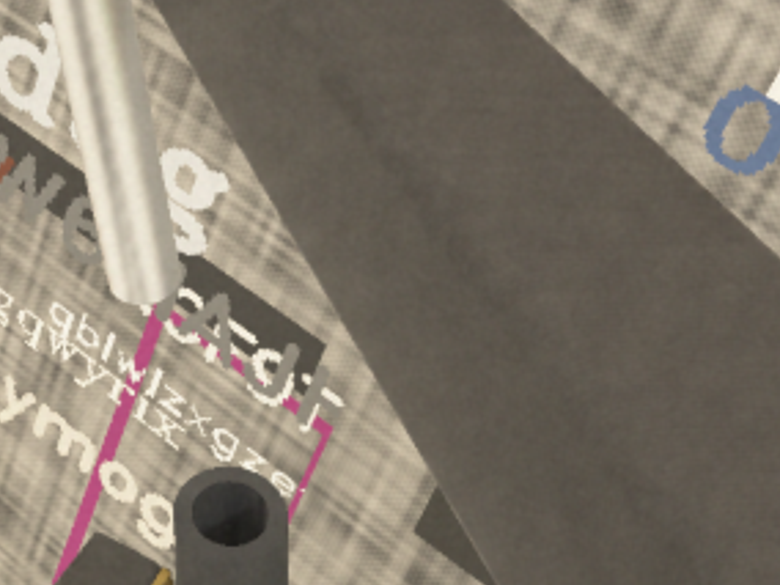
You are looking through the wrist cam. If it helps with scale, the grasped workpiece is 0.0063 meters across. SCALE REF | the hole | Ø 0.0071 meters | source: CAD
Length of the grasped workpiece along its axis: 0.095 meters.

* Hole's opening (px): [230, 513]
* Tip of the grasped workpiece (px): [144, 275]
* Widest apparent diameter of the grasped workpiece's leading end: 74 px
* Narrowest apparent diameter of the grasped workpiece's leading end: 56 px
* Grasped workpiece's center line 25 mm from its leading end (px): [99, 53]
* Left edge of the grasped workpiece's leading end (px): [107, 278]
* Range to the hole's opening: 17.6 cm
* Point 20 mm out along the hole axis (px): [226, 351]
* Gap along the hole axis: 27 mm
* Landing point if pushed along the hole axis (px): [155, 497]
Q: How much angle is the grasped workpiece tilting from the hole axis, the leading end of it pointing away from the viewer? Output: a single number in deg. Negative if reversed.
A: 4
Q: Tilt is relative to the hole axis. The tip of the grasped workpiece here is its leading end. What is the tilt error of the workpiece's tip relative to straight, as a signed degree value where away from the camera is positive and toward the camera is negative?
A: +4°
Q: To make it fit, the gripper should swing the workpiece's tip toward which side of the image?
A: Left
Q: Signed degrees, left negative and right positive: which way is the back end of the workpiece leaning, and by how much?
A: -6°
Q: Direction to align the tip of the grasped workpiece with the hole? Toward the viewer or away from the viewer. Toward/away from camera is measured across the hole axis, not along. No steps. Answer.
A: Toward
